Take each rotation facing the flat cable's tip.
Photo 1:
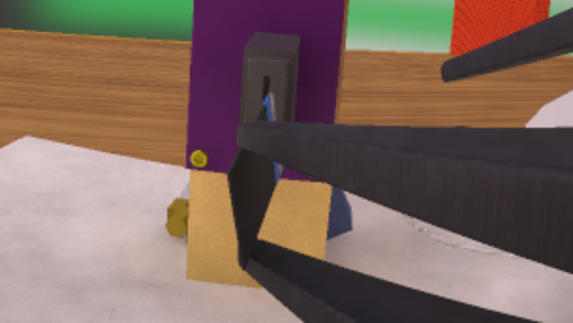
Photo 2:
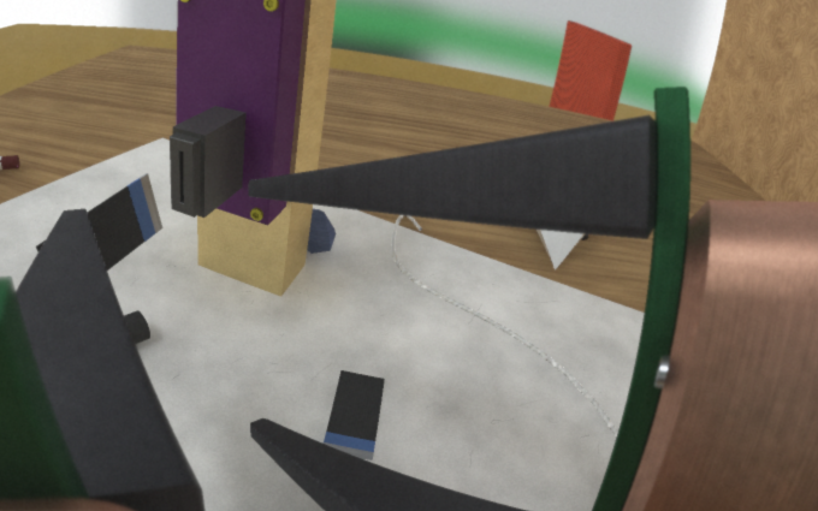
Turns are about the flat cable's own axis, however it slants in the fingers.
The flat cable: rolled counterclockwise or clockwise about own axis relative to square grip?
clockwise

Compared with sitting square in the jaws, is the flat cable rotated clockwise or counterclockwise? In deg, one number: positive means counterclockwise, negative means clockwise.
-6
